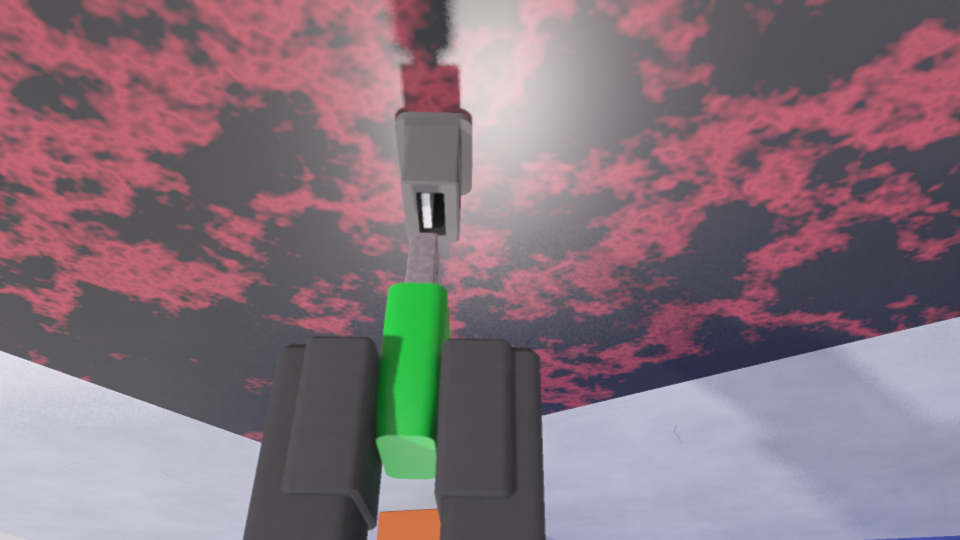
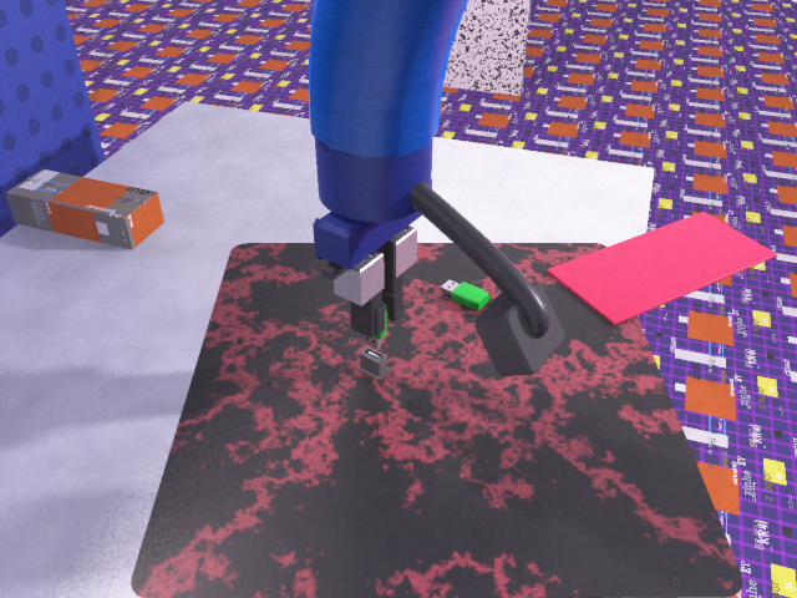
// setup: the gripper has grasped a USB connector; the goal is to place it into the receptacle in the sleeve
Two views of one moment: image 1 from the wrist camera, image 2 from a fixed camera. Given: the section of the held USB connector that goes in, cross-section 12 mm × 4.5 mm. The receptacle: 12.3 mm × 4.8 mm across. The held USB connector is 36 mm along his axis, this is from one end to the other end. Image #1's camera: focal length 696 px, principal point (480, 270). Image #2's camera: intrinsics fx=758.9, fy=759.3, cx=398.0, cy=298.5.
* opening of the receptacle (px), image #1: (431, 214)
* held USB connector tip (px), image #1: (426, 254)
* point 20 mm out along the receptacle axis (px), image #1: (424, 314)
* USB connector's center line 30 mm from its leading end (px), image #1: (412, 417)
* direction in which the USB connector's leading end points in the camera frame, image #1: [0.02, -0.80, 0.61]
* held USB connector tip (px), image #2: (372, 344)
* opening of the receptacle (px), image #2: (373, 354)
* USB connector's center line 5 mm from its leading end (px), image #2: (372, 339)
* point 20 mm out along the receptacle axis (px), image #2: (372, 331)
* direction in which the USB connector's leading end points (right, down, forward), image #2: [-0.06, 0.76, 0.64]
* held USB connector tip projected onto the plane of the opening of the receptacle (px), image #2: (372, 353)
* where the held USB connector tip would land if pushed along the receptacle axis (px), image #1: (428, 218)
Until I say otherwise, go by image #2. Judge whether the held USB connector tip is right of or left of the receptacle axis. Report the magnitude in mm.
left, 1 mm
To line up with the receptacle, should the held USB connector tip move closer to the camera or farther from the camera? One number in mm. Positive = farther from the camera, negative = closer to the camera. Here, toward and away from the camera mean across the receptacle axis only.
-1
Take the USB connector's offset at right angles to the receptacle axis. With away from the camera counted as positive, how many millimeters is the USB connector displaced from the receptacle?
1 mm
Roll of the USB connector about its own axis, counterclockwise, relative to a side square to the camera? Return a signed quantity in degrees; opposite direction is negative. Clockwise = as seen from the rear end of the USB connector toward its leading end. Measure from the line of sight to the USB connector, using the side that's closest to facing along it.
-35.1
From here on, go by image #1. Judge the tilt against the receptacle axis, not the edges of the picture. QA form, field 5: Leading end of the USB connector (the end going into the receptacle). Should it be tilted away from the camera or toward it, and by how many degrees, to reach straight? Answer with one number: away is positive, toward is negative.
-4.3°
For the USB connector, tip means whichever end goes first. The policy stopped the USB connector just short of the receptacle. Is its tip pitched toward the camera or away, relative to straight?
Its tip is pitched away from the camera.
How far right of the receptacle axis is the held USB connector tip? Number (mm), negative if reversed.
0
